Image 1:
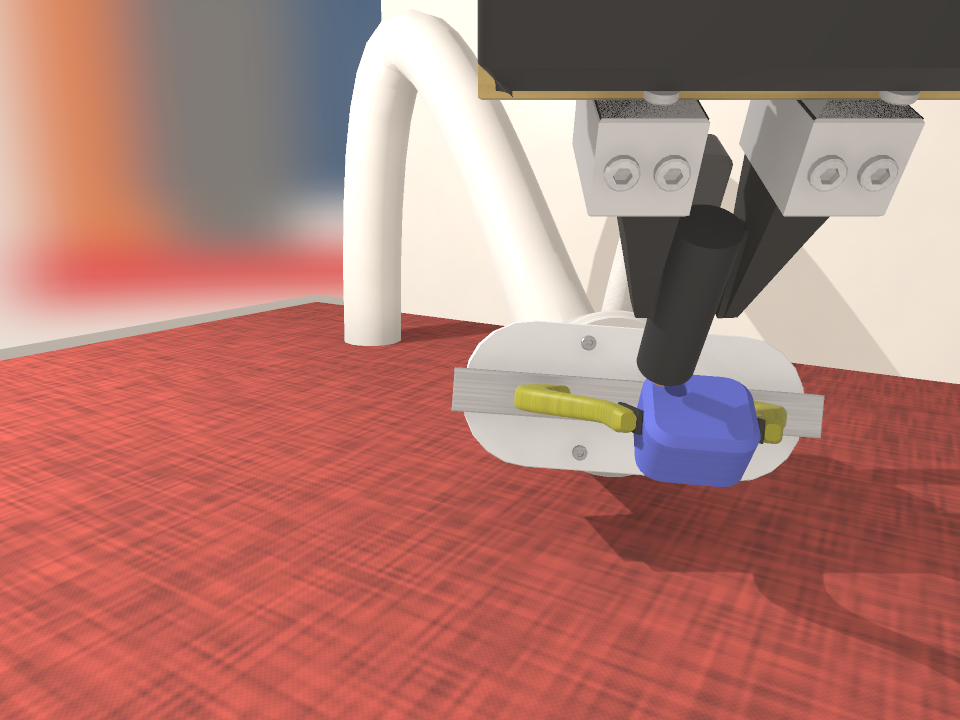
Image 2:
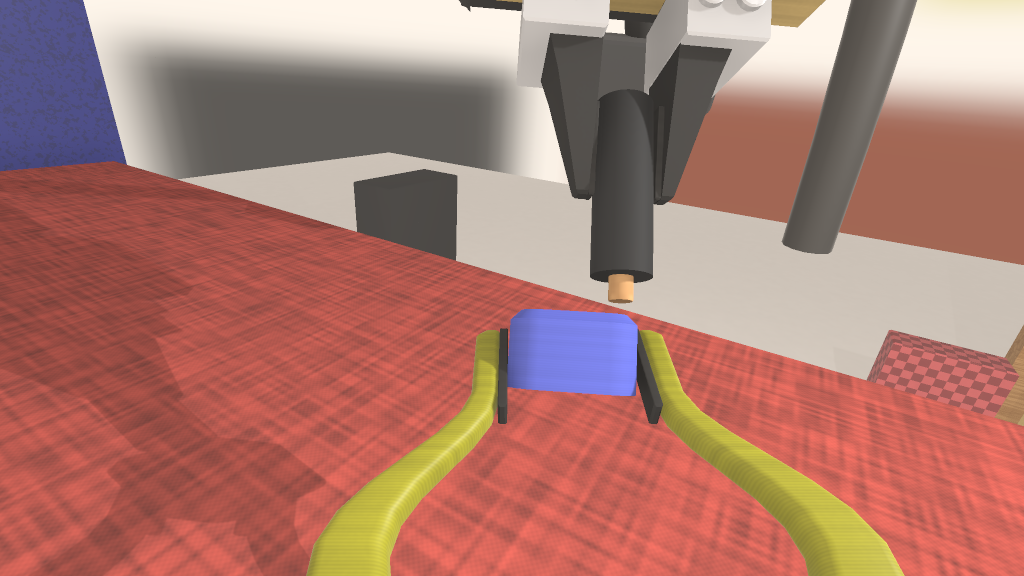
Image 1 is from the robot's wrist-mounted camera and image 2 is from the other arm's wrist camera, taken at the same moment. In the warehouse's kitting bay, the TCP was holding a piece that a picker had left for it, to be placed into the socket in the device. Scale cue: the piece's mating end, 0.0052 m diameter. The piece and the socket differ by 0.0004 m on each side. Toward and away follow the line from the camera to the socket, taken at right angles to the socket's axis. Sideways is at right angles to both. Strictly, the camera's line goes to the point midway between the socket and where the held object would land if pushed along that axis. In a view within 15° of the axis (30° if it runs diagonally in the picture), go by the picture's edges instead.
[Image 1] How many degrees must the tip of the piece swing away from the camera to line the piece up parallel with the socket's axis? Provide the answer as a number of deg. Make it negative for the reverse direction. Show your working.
If it were straight, the piece would be seen about 44° from end-on
It's seen about 41° from end-on
Its rear end leans 44 - 41 = 3° nearer to the camera, so its tip points further from the camera
Answer: -3

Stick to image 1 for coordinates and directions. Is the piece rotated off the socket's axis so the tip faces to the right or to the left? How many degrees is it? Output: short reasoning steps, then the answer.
Tip at (660, 378)
30 mm back along its center line: (689, 286)
If it were straight, that would be at (688, 281)
The difference has a component of 2.7 px to the right
At about 5.02 px/mm, that's 2.7 / 5.02 = 0.5 mm
Its rear end leans asin(0.5 / 30) = 1° that way, so its tip points to the left
Answer: left, 1°

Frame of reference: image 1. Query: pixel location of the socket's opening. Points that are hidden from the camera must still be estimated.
(676, 387)

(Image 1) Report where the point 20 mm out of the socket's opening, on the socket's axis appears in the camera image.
(695, 327)

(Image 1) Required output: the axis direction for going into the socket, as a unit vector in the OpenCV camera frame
[0.00, 0.68, 0.73]

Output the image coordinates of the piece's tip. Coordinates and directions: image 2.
(620, 301)

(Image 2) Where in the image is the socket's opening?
(599, 314)

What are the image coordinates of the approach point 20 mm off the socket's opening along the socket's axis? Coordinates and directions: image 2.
(602, 223)

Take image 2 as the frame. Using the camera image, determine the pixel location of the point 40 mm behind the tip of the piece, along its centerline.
(623, 128)

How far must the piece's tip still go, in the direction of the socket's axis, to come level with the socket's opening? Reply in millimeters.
3.2 mm

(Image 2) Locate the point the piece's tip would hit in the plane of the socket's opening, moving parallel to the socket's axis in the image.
(620, 316)

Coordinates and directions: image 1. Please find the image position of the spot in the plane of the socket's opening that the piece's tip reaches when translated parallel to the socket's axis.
(658, 387)

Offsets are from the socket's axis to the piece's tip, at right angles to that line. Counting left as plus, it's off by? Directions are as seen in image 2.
-4.3 mm

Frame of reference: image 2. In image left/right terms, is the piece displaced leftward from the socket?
No

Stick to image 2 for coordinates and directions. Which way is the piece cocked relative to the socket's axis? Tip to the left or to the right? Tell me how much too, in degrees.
right, 1°

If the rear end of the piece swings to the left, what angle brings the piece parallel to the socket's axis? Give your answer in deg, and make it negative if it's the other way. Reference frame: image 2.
-1
